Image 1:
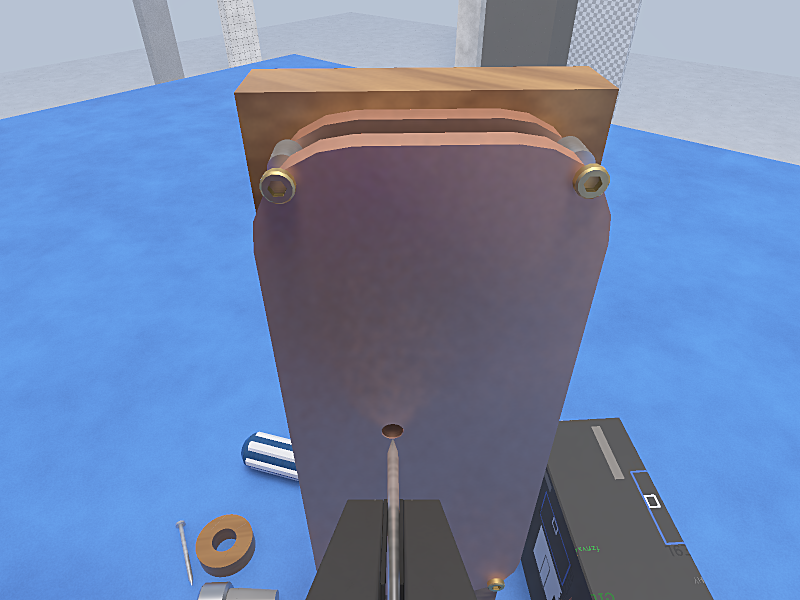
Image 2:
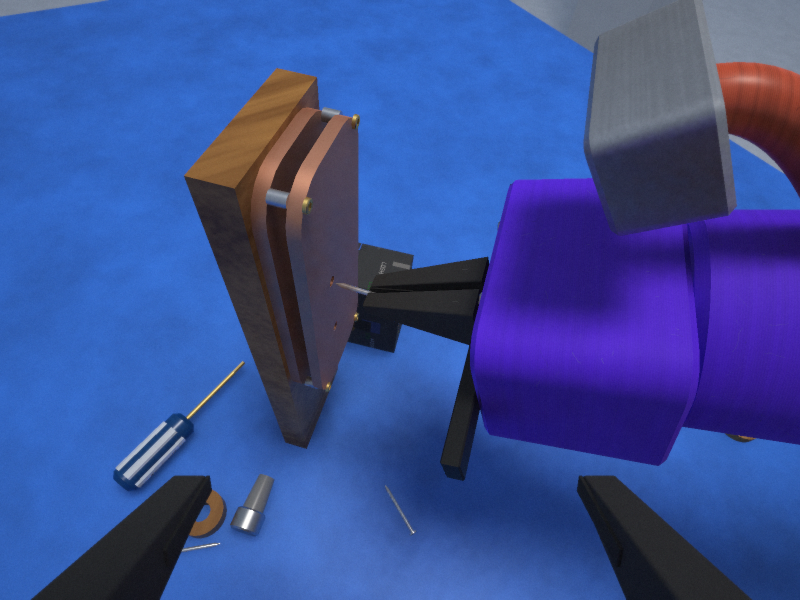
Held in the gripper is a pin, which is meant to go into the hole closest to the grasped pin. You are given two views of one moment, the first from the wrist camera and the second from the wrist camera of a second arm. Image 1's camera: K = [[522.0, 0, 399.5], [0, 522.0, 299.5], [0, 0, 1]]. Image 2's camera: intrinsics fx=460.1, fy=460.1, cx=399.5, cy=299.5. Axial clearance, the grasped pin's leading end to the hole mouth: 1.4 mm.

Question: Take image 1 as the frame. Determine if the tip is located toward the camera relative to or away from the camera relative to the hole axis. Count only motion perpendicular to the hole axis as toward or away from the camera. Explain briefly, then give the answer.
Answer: Image 1: tip at (392, 439), hole at (392, 431)
Image 2: tip at (335, 283), hole at (332, 280)
Let g be the gap along the axis, d the offset away from image 1's camera, and s the offset to the right in image 1
s ≈ 0.0 mm
In image 1 it looks 1.7 mm out along the axis: 0.78 g + 0.63 d = 1.7
In image 2 it looks 1.5 mm out along the axis: 0.97 g + 0.2 d + 0.14 s = 1.5
Solving: g = 1.3 mm, d = 1.1 mm
So: away

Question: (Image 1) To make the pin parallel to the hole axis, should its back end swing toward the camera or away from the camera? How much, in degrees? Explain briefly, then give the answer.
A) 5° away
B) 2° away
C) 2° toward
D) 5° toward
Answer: If it were straight, the pin would be seen about 52° from end-on
It's seen about 54° from end-on
Its back end leans 54 - 52 = 2° away from the camera, so its tip points toward the camera
So: C
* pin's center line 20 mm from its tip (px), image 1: (393, 533)
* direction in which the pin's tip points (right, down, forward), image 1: [-0.02, -0.63, 0.77]
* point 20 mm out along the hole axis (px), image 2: (378, 293)
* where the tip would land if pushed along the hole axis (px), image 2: (332, 282)
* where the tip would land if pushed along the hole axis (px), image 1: (392, 434)

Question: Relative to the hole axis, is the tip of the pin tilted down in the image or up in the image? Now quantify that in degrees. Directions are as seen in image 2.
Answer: 2° up

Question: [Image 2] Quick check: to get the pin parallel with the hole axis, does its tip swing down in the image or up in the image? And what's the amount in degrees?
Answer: 2° down
